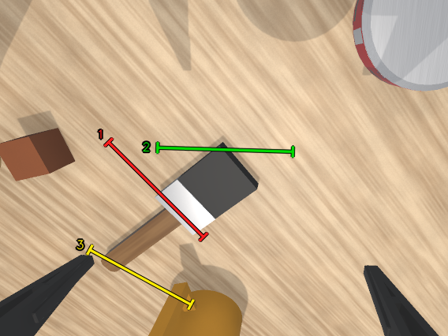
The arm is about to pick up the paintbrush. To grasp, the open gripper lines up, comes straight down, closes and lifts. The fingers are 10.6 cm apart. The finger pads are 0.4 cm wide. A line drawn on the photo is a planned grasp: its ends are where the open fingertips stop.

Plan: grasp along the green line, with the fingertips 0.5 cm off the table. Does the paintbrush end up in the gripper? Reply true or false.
false
